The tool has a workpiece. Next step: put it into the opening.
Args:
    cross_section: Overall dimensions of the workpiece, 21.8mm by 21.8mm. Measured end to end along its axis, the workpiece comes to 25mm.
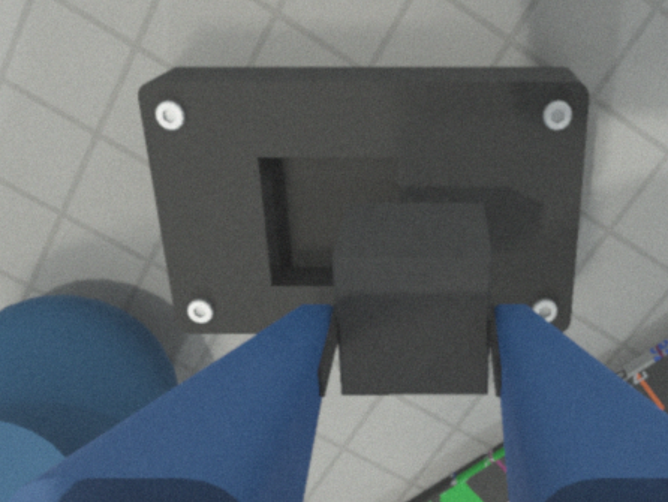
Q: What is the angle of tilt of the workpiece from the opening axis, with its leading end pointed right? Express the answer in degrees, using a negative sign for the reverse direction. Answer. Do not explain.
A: 0
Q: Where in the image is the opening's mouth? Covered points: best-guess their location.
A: [332, 224]
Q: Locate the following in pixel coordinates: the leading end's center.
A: [416, 264]
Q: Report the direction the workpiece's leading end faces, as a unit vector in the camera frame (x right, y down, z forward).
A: [-0.01, -0.46, 0.89]
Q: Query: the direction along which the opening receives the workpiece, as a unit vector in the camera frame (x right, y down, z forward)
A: [0.00, -0.46, 0.89]
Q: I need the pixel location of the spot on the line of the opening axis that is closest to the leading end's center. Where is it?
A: [320, 257]
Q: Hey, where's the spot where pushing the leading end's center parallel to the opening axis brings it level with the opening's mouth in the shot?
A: [419, 230]
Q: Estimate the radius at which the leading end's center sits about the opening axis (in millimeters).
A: 16.3 mm
